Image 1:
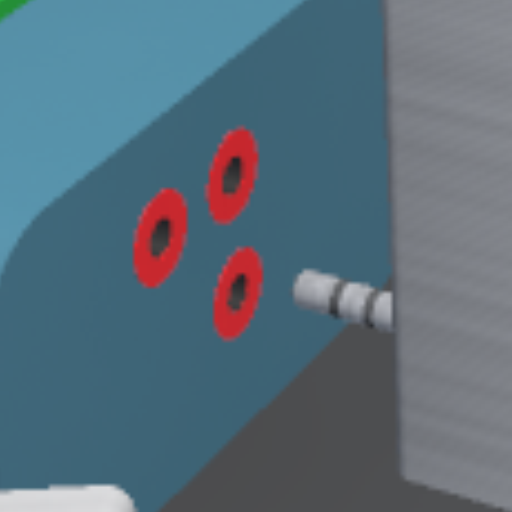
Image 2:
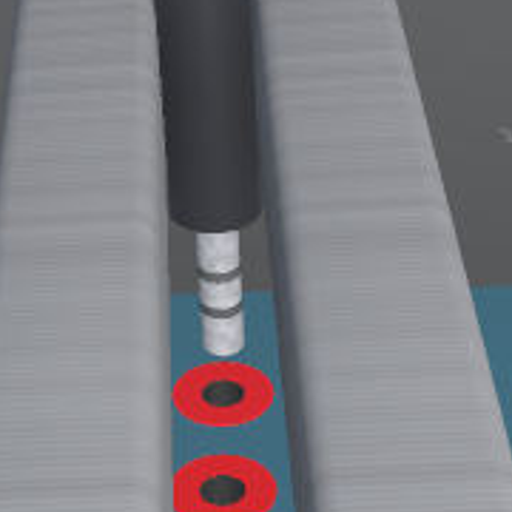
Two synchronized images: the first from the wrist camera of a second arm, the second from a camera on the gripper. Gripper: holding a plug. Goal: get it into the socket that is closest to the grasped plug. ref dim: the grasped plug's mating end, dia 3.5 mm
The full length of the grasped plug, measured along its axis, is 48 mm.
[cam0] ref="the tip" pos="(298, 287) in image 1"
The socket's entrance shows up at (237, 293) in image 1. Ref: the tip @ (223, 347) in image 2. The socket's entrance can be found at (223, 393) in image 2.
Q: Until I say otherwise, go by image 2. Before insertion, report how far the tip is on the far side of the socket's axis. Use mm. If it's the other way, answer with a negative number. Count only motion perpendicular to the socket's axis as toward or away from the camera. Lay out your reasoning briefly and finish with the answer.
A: Image 2: tip at (223, 347), socket at (223, 393)
Image 1: tip at (298, 287), socket at (237, 293)
Let g be the gap along the axis, d the offset away from image 2's camera, and s the offset to the right in image 2
s ≈ 0.3 mm
In image 2 it looks 3.7 mm out along the axis: 0.79 g + 0.61 d = 3.7
In image 1 it looks -2.1 mm across the axis (down is positive): 0.79 d + 0.61 s = -2.1
Solving: g = 6.9 mm, d = -2.9 mm
=> -2.9
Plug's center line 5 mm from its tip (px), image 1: (346, 300)
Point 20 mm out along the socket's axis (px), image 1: (426, 345)
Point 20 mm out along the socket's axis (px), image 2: (210, 198)
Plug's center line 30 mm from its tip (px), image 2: (204, 33)
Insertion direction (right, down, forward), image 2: [0.08, 0.91, 0.40]
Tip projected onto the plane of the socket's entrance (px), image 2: (227, 414)
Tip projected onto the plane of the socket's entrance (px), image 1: (234, 269)
